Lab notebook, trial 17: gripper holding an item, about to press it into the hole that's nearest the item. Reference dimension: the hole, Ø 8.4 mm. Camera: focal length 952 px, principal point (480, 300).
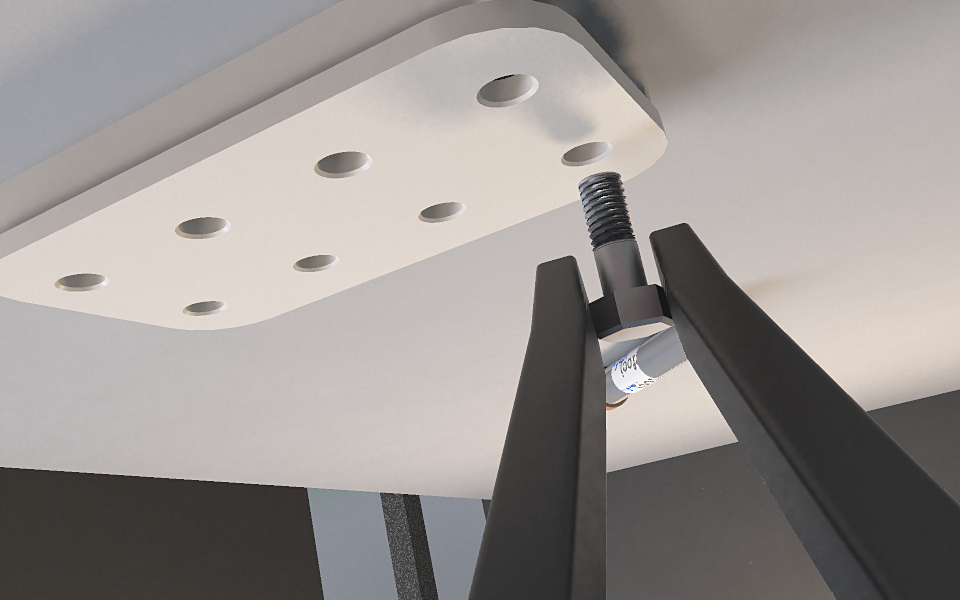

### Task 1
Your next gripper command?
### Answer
Shift the item 1 mm left and 3 mm away from the camera. Then guide it straight in.
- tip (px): (599, 180)
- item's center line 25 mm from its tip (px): (631, 315)
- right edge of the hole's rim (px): (609, 148)
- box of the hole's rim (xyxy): [564, 143, 609, 165]
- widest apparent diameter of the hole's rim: 46 px
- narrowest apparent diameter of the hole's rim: 18 px
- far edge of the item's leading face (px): (600, 186)
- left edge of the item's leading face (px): (577, 185)
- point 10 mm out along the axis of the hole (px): (599, 204)
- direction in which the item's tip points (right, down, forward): [-0.19, -0.95, 0.24]
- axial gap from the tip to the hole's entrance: 6 mm
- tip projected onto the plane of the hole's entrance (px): (590, 147)
